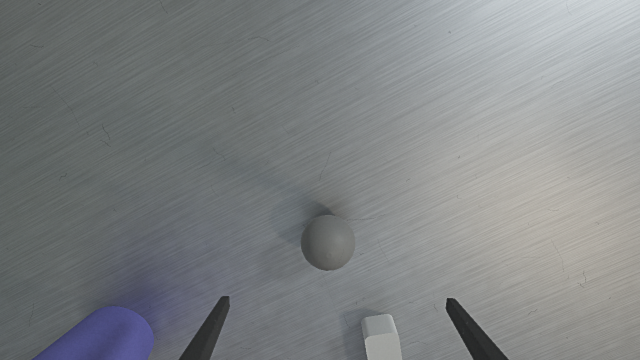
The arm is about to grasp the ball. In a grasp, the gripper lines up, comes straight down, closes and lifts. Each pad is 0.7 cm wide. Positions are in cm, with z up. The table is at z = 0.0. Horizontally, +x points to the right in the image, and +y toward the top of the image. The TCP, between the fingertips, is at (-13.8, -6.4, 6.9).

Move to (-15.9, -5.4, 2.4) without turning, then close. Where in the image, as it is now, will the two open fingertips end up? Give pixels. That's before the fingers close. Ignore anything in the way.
(211, 233) and (379, 235)

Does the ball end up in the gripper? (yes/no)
no

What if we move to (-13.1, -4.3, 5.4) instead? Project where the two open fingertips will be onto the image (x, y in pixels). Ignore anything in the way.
(250, 240) and (454, 242)

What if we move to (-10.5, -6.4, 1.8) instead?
(309, 246) and (469, 248)

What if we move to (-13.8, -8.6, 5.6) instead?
(239, 323) and (431, 324)
